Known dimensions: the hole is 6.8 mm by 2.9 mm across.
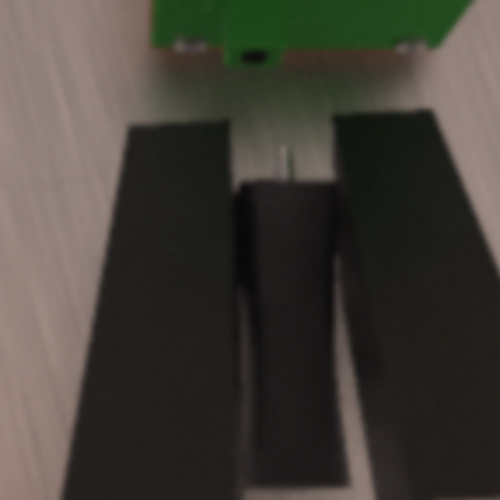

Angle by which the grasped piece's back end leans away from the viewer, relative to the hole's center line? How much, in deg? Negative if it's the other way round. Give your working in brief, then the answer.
If it were straight, the grasped piece would be seen about 79° from end-on
It's seen about 77° from end-on
Its back end leans 79 - 77 = 2° toward the viewer, so its tip points away from the viewer
Answer: -2
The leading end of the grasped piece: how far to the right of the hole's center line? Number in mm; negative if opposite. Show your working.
Tip at [284, 149], hole at [254, 57]
Gap along the axis ≈ 11.7 mm
Pushed straight in, it lands at [282, 57]
Its miss has a component of 27.7 px to the right
Scale that way ≈ 7.99 px/mm
Offset = 27.7 / 7.99 = 3.5 mm
Answer: 3.5
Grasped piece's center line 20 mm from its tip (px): [287, 314]
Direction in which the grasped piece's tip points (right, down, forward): [-0.02, -0.95, 0.32]
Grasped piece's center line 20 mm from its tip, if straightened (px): [287, 314]
